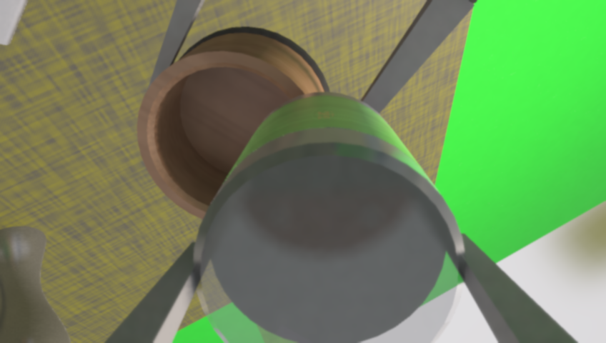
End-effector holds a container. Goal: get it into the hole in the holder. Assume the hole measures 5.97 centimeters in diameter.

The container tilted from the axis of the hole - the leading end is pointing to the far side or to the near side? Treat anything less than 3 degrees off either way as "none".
Far side
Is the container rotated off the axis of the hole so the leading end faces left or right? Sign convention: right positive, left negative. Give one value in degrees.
0
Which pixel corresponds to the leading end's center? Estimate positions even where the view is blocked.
(323, 167)
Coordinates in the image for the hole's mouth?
(229, 146)
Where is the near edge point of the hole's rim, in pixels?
(251, 74)
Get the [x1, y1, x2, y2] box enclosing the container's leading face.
[253, 97, 394, 232]
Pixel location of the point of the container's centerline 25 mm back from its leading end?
(324, 189)
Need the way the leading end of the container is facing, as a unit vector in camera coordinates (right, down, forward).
[0.04, -0.29, 0.96]
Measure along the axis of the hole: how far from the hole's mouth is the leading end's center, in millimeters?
5.0 mm
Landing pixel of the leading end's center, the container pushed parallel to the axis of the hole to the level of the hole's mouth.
(324, 161)
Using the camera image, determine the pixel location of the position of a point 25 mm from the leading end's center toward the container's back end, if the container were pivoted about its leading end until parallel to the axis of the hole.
(318, 202)
